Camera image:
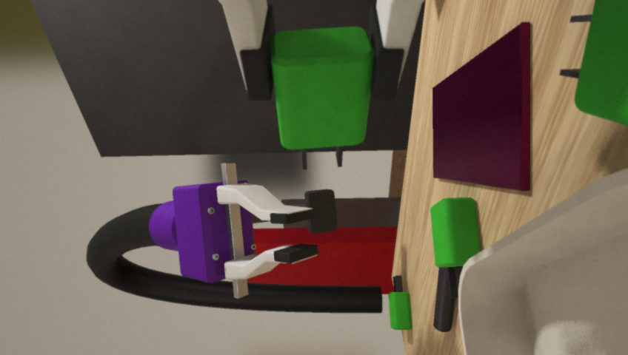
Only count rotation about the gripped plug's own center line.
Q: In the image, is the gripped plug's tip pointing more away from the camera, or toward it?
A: away
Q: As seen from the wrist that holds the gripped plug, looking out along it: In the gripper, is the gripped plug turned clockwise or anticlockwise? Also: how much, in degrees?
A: 6 degrees anticlockwise
